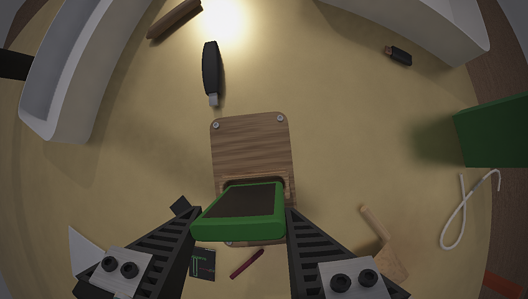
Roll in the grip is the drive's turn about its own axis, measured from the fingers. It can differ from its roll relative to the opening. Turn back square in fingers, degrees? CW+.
+6°
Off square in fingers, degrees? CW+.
-6°
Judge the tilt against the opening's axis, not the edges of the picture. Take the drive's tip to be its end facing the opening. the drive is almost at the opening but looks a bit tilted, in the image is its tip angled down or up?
its tip is angled up.
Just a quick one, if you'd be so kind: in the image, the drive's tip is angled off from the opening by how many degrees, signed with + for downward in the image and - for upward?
-7°
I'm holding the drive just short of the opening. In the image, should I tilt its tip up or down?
Down
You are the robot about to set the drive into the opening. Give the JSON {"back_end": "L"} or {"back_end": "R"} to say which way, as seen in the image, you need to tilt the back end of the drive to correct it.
{"back_end": "R"}
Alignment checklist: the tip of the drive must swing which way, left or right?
left
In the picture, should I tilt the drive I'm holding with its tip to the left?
Yes
